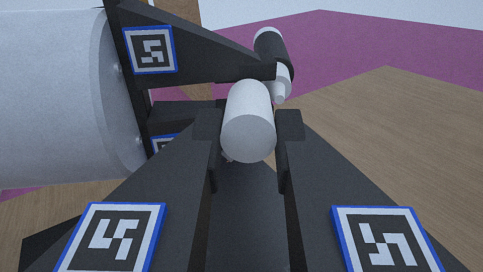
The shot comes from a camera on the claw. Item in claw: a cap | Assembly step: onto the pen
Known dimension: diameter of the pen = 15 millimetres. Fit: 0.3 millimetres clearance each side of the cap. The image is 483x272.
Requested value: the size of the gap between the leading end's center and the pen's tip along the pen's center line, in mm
1
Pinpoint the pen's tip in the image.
(279, 99)
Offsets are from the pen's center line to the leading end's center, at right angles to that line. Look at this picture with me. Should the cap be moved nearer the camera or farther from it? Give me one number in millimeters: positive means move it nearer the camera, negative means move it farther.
-3 mm
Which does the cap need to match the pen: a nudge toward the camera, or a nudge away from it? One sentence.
It needs a nudge away from the camera.
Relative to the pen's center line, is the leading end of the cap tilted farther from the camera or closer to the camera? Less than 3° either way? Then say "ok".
farther
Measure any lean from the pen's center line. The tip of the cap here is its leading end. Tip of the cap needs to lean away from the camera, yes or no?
No
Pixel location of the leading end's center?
(248, 98)
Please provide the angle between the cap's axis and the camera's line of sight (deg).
22.3
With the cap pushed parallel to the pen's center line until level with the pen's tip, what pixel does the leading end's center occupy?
(248, 97)
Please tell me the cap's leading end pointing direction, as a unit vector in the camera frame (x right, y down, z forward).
[0.03, -0.51, 0.86]
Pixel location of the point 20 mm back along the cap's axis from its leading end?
(248, 119)
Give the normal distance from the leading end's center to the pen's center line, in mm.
14
